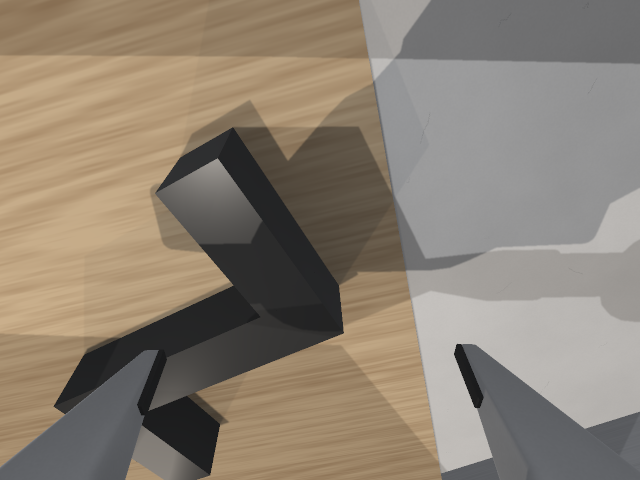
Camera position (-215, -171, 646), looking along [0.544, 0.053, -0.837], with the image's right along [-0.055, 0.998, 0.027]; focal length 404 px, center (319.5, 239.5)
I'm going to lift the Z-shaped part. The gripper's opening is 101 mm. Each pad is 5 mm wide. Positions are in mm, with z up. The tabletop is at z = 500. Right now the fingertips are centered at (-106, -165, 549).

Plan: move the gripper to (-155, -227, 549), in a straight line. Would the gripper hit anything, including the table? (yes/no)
no
